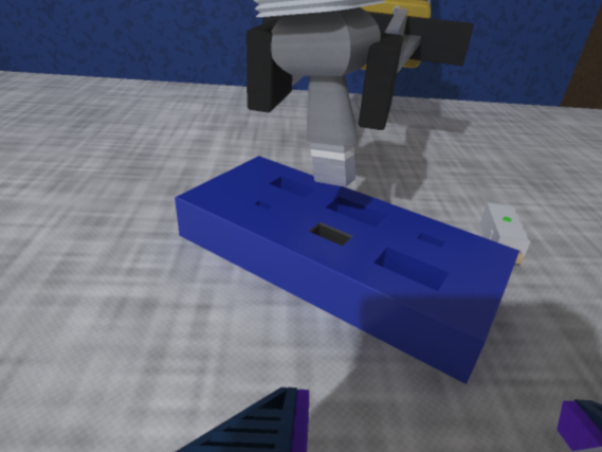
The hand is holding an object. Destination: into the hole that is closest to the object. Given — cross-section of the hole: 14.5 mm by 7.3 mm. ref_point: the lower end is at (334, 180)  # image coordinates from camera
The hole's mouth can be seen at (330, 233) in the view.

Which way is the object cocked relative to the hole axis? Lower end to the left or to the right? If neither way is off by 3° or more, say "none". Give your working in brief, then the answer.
Lower end at (334, 180)
50 mm back along its center line: (323, 38)
If it were straight, that would be at (351, 39)
The difference has a component of 28.3 px to the left
At about 3.14 px/mm, that's 28.3 / 3.14 = 9.0 mm
Its rear end leans asin(9.0 / 50) = 10° that way, so its lower end points to the right
=> Right
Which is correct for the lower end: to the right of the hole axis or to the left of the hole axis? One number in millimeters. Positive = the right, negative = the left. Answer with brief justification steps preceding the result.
Lower end at (334, 180), hole at (330, 233)
Gap along the axis ≈ 21.2 mm
Pushed straight in, it lands at (329, 226)
Its miss has a component of 2.1 px to the left
Scale that way ≈ 2.48 px/mm
Offset = 2.1 / 2.48 = 0.8 mm
=> -0.8
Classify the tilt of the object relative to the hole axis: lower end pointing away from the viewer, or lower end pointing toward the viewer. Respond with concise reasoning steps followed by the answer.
If it were straight, the object would be seen about 63° from end-on
It's seen about 67° from end-on
Its rear end leans 67 - 63 = 4° away from the viewer, so its lower end points toward the viewer
=> Toward
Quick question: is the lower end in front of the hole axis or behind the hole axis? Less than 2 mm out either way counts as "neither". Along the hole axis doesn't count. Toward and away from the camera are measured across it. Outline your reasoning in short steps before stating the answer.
Lower end at (334, 180), hole at (330, 233)
Gap along the axis ≈ 21.2 mm
Pushed straight in, it lands at (329, 226)
Its miss has a component of 6.6 px away from the viewer
Scale that way ≈ 1.39 px/mm
Offset = 6.6 / 1.39 = 4.7 mm
=> Behind
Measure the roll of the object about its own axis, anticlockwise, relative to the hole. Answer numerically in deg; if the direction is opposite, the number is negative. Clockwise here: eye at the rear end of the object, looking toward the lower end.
-2
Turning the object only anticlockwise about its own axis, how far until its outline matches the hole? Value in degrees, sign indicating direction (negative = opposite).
+2
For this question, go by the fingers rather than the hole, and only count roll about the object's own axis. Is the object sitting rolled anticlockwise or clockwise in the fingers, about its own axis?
Clockwise
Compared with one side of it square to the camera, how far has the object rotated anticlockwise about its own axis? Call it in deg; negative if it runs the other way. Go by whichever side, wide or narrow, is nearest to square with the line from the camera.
-33
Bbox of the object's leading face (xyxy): [315, 175, 354, 186]
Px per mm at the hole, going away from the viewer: 1.4
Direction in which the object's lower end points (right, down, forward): [0.10, 0.87, 0.48]
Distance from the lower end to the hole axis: 4.8 mm
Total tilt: 11°
